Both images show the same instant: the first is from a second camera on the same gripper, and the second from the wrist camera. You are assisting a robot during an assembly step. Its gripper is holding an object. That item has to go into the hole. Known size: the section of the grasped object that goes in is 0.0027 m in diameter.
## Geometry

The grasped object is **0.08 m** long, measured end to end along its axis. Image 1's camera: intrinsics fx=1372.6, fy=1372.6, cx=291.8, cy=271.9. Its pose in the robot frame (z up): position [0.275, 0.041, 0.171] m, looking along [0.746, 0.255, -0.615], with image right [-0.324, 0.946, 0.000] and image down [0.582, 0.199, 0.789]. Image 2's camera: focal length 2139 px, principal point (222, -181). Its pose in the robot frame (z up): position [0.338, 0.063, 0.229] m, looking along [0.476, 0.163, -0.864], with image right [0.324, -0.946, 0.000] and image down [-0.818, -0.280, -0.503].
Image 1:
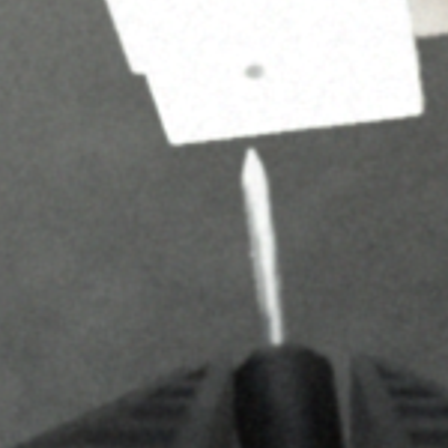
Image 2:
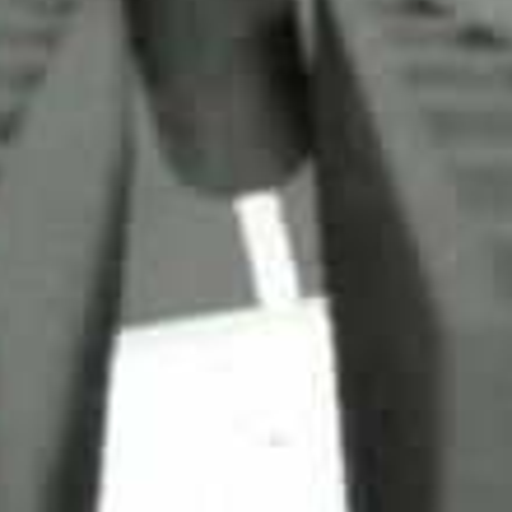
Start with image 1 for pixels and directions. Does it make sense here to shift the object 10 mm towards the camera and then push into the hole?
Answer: Not yet. Tilt the object's tail end 7.8° left and 9.0° towards the camera, pivoting on its leading end. Then make that move, and push it straight in.
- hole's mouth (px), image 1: (255, 72)
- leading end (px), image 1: (250, 149)
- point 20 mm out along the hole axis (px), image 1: (251, 206)
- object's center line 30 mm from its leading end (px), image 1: (282, 380)
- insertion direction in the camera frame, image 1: [0.00, -0.79, 0.61]
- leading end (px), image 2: (284, 318)
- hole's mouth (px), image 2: (275, 453)
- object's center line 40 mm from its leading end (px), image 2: (219, 44)
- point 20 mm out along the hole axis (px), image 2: (281, 383)
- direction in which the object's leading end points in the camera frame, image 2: [0.13, 0.63, 0.76]
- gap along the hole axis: 2 mm
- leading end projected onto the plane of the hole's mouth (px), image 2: (283, 327)
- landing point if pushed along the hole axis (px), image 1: (250, 134)
